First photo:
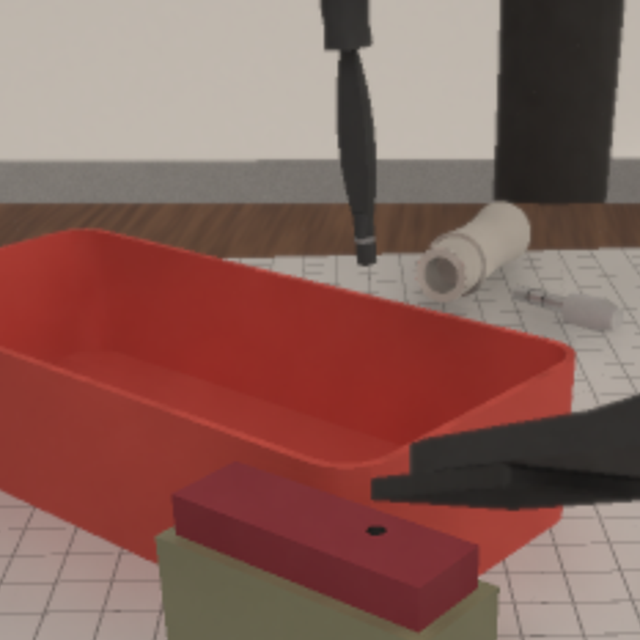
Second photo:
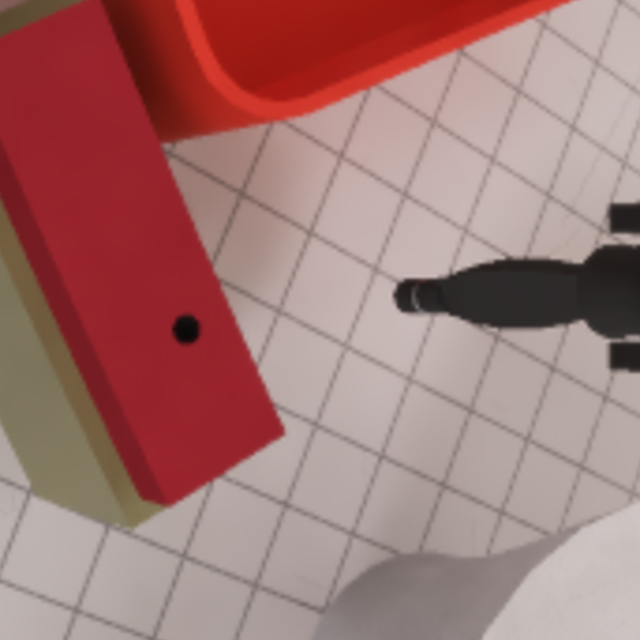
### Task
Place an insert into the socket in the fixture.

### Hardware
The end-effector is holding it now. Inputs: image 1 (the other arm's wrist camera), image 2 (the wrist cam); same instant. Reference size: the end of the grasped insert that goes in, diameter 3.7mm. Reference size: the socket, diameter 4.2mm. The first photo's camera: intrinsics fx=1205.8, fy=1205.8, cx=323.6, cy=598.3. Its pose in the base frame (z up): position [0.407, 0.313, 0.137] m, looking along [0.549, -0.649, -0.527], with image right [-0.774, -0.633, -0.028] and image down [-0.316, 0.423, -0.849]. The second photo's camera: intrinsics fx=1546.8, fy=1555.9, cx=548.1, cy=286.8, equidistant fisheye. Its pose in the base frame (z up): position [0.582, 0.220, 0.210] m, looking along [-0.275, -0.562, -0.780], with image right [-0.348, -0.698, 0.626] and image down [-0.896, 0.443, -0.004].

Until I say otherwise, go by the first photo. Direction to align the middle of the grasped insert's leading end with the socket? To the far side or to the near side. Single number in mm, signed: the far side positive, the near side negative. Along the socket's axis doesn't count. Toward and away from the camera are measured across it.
-4.4
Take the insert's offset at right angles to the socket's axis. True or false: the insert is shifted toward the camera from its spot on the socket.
False
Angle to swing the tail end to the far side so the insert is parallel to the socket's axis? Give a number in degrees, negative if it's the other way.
1
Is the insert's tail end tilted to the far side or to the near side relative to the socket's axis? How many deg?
near side, 1°
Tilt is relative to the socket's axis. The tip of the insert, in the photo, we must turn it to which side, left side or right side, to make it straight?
left
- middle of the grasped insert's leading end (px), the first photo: (367, 262)
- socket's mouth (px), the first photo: (376, 530)
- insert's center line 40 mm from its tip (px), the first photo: (346, 24)
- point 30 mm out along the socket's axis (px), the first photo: (375, 391)
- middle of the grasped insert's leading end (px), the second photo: (408, 296)
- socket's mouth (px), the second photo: (186, 329)
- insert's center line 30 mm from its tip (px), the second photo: (570, 292)
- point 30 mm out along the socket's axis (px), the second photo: (294, 334)
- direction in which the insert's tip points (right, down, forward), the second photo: [-0.56, 0.02, 0.83]
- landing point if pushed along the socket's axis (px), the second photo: (191, 295)
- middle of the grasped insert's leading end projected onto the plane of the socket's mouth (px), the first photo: (369, 520)
